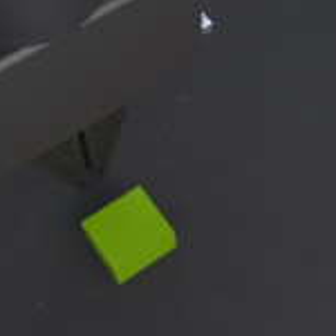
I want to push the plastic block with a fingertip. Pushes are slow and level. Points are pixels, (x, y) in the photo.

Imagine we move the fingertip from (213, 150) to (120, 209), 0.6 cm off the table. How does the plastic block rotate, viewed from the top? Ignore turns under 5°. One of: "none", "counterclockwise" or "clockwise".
counterclockwise
